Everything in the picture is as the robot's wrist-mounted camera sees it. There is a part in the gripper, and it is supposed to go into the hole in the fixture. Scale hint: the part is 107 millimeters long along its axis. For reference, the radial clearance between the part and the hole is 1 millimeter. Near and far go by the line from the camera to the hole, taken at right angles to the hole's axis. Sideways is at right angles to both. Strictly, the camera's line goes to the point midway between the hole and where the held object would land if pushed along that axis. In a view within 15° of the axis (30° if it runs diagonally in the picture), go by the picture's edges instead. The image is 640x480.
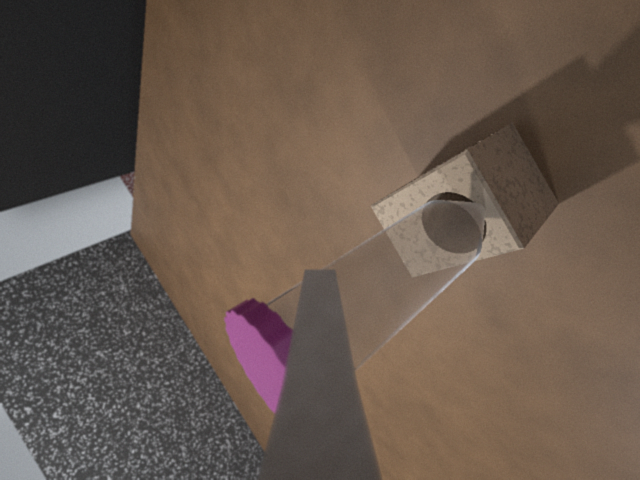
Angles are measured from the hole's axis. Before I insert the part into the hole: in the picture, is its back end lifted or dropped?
Lifted
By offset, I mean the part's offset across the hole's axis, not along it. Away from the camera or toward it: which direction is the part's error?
Toward the camera.
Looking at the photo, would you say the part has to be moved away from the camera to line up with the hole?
Yes
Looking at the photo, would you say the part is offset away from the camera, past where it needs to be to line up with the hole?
No
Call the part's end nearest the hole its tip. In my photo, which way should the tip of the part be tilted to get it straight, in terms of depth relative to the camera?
Away from the camera
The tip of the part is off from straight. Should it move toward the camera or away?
away
